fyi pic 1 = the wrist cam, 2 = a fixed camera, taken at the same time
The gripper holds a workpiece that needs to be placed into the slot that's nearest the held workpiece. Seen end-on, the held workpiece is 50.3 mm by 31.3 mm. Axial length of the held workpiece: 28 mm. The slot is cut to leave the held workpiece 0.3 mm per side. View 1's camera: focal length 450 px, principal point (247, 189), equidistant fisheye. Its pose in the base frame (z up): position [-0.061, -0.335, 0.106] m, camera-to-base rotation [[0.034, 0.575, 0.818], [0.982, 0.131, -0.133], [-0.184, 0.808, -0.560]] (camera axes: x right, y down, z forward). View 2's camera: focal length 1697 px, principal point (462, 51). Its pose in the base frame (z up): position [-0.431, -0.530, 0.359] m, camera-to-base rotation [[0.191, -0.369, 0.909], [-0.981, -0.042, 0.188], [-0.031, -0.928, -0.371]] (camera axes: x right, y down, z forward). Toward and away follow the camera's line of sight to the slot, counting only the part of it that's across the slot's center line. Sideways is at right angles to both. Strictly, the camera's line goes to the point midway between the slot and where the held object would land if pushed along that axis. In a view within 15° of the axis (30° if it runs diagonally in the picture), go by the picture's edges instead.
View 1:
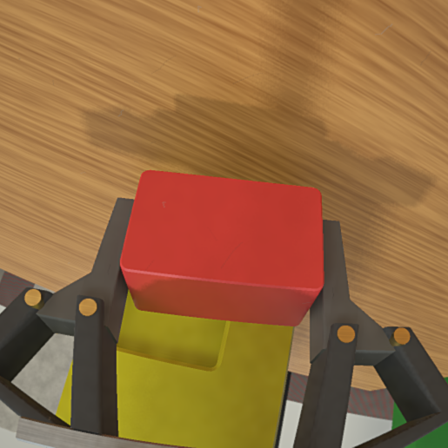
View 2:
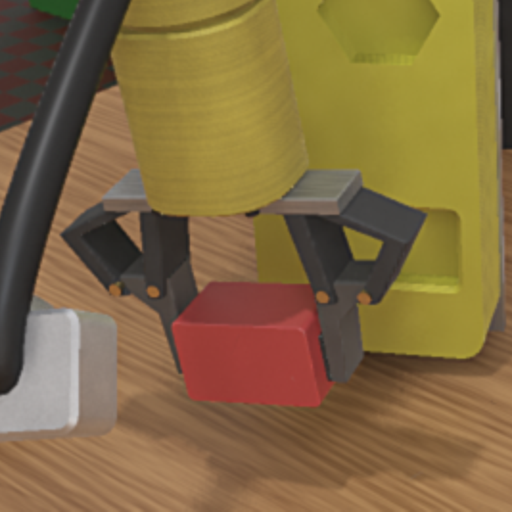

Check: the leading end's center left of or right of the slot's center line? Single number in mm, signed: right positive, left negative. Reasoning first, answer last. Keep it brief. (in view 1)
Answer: Leading end at (221, 272), slot at (164, 319)
Gap along the axis ≈ 51.2 mm
Pushed straight in, it lands at (232, 323)
Its miss has a component of 61.1 px right
Scale that way ≈ 2.4 px/mm
Offset = 61.1 / 2.4 = 25.5 mm
So: 25.5
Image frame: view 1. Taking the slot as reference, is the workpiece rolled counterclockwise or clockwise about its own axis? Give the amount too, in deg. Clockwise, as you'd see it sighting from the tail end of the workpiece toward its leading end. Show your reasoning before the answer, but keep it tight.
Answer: Across its leading end, its midline runs from (143, 263) to (300, 280)
Matched to the slot, that would run from (145, 255) to (299, 288)
So it's rolled about 7° counterclockwise
So: 7° counterclockwise
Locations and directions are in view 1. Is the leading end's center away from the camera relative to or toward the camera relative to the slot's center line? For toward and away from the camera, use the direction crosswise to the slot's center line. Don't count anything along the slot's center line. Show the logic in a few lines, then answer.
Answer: View 1: leading end at (221, 272), slot at (164, 319)
View 2: leading end at (278, 320), slot at (390, 247)
Let g be the gap along the axis, d the offset away from view 1's camera, and s the offset to the right in view 1
s ≈ 25.5 mm
In view 1 it looks 3.0 mm out along the axis: 0.38 g + 0.91 d - 0.16 s = 3.0
In view 2 it looks -24.1 mm across the axis (right is positive): 0.87 d - 0.49 s = -24.1
Solving: g = 50.6 mm, d = -13.3 mm
So: toward
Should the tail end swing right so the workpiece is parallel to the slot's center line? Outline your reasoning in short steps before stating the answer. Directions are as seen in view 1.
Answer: Leading end at (221, 272)
20 mm back along its center line: (225, 242)
If it were straight, that would be at (215, 242)
The difference has a component of 8.7 px right
At about 3.66 px/mm, that's 8.7 / 3.66 = 2.4 mm
Its tail end leans asin(2.4 / 20) = 7° that way, so its leading end points left
So: no
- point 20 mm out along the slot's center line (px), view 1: (153, 302)
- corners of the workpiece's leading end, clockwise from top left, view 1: (151, 222), (300, 238), (299, 325), (134, 308)
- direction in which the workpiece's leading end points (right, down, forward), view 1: [-0.09, 0.58, 0.81]
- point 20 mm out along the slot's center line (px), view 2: (377, 273)
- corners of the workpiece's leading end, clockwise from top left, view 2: (207, 281), (335, 285), (350, 360), (225, 354)
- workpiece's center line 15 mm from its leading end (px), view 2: (261, 343)
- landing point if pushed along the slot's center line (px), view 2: (317, 251)
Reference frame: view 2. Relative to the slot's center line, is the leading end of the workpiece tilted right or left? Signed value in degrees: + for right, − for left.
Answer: 5
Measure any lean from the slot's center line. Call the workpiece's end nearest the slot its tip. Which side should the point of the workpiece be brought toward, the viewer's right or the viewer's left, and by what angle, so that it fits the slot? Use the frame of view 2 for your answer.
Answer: The viewer's left, 5°
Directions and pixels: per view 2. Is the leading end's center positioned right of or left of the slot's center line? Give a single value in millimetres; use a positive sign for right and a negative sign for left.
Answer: -23.6
